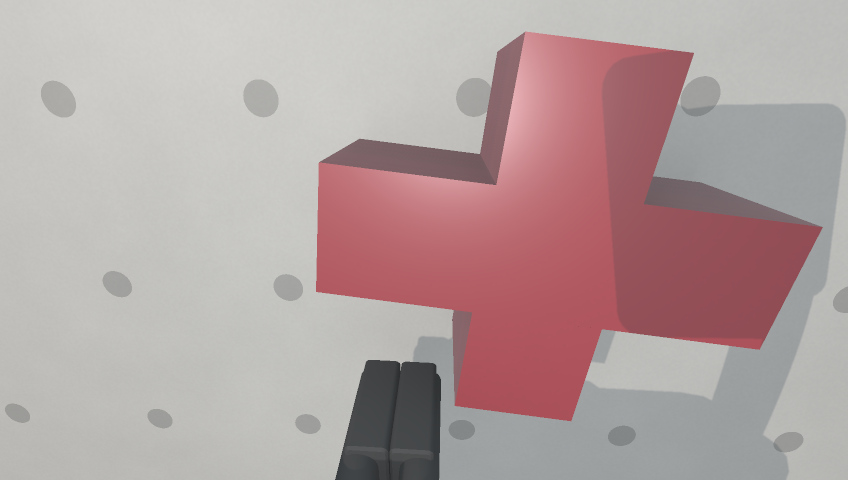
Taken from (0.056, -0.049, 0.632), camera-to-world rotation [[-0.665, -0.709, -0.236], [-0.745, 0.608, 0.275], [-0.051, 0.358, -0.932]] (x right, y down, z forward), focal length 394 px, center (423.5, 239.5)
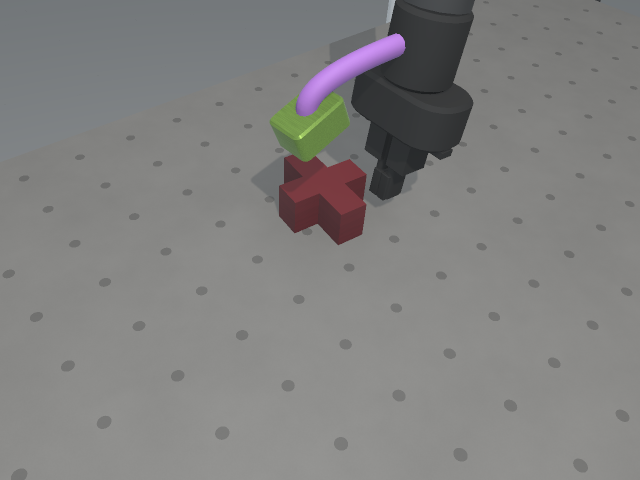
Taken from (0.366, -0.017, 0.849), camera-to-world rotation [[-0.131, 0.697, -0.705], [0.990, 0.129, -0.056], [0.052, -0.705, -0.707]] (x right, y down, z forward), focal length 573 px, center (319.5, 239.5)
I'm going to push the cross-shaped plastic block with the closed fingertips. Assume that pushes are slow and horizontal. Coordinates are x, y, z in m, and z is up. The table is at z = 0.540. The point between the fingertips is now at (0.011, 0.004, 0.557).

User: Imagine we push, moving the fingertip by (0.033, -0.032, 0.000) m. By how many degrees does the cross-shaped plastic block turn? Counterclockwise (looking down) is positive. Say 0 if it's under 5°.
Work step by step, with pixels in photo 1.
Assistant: The push goes from (401, 392) to (409, 208).
In photo 1, it goes mostly up.
The center of mass is at (533, 230).
The push's line passes left of the center of mass.
Pushing up, left of the center of mass, turns it clockwise.
Answer: -23
